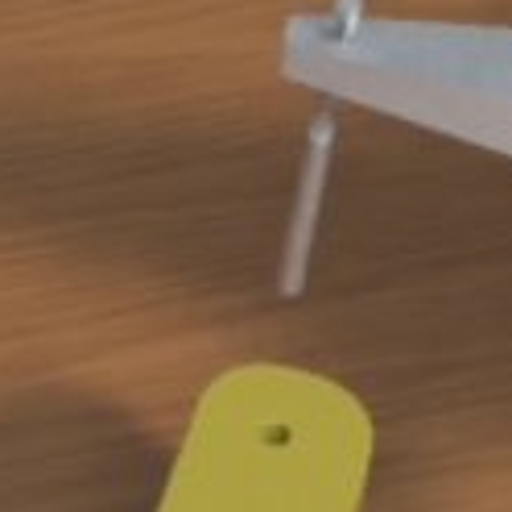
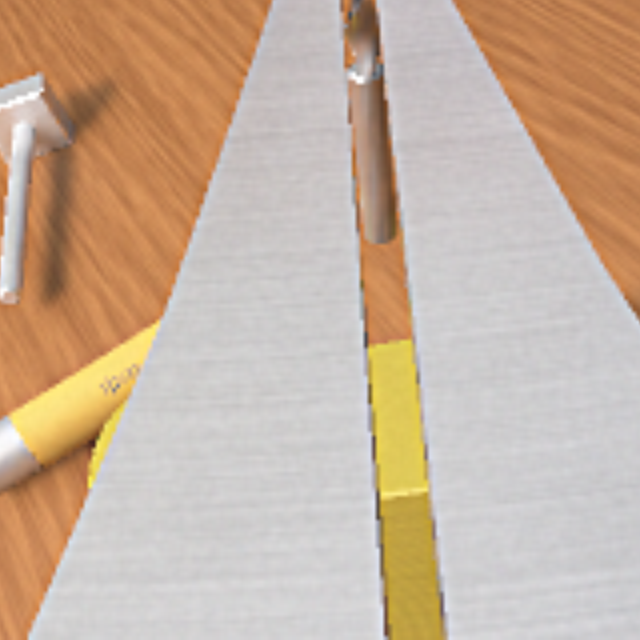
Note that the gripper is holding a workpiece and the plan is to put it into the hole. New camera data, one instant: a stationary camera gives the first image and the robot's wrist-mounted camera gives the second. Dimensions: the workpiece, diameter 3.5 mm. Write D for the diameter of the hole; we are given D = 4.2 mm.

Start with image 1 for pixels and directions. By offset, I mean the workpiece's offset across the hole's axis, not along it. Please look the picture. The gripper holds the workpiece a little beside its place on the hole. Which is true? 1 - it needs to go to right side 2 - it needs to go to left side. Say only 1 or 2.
1
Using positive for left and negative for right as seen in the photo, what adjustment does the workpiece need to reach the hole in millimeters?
-1.4 mm
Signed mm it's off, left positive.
1.4 mm
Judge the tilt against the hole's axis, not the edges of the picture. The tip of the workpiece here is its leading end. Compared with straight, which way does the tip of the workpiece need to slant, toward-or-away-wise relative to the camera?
Away from the camera
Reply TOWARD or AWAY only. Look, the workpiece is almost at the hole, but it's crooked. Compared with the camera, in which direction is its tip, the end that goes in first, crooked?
TOWARD
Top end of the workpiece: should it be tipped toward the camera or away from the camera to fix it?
toward
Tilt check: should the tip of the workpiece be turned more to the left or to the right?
right
